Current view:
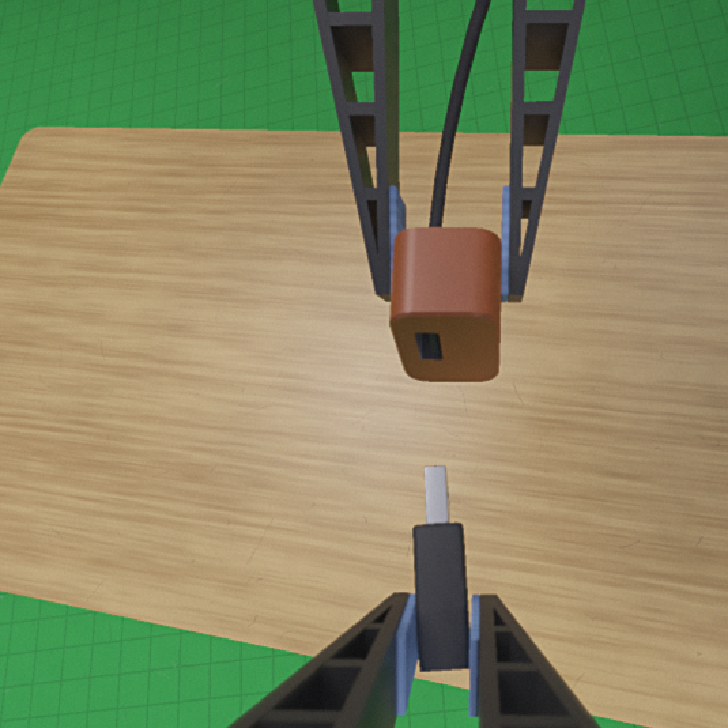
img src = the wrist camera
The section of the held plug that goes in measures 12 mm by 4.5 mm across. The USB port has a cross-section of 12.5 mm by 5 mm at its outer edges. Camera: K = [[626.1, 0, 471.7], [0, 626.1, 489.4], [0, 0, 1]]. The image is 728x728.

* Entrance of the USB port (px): [429, 346]
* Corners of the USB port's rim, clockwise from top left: [414, 332], [438, 333], [443, 359], [420, 359]
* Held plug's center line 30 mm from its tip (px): [443, 618]
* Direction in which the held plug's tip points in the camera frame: [-0.06, -0.97, 0.24]
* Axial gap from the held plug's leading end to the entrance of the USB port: 26.7 mm
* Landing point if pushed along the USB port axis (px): [440, 355]
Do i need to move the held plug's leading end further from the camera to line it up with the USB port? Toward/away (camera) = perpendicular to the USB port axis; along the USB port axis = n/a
No
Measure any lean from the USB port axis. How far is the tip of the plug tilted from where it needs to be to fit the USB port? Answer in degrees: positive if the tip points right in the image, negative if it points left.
-5°
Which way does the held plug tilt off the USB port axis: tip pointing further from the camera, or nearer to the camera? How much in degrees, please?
Further, 1 degree
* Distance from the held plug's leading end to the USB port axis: 4.8 mm
